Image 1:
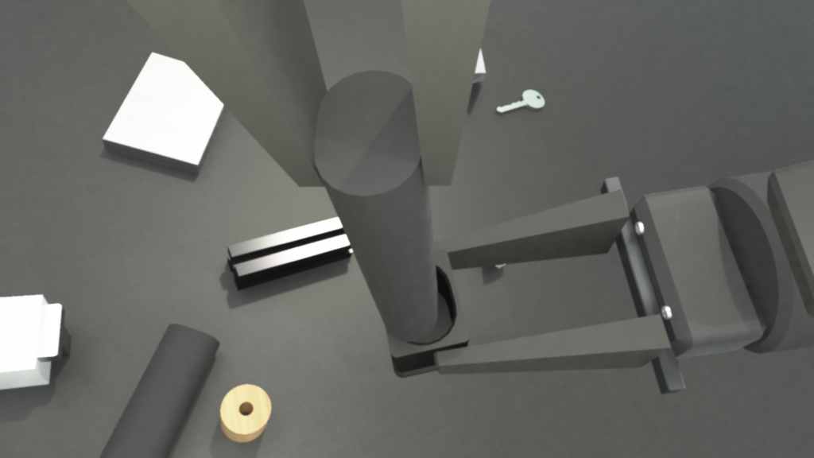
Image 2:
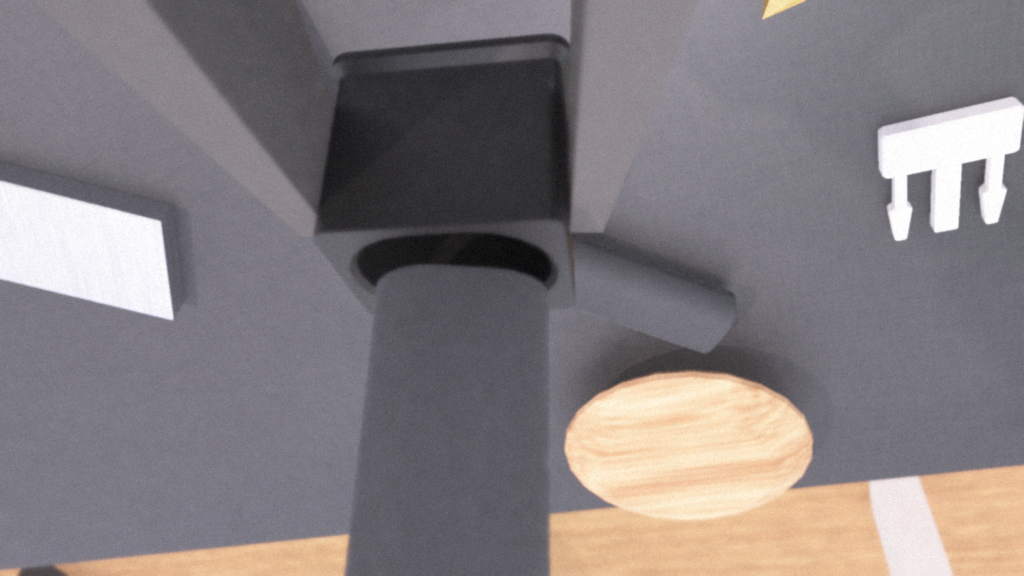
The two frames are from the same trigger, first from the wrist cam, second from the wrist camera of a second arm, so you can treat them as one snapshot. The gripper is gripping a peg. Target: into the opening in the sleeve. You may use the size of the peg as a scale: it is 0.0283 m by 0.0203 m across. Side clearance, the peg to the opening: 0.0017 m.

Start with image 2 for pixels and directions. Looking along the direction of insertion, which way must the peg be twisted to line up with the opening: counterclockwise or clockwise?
counterclockwise

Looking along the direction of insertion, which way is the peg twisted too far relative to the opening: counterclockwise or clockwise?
clockwise

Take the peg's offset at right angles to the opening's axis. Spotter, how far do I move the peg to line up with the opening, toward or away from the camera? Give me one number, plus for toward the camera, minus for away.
+3.5 mm

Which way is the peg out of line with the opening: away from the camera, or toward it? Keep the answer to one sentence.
It is out of line away from the camera.

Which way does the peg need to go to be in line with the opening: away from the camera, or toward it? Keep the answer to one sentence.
It needs to go toward the camera.

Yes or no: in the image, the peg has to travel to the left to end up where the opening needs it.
Yes

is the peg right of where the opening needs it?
yes
